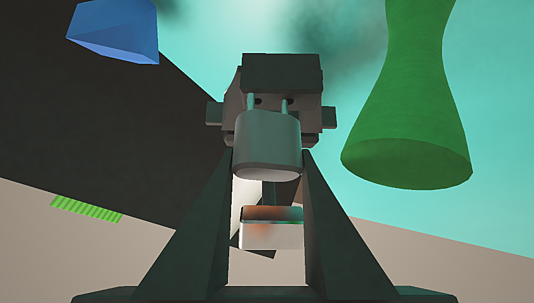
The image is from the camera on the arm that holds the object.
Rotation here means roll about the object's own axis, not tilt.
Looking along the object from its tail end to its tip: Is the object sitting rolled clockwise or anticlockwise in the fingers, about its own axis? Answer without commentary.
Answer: clockwise
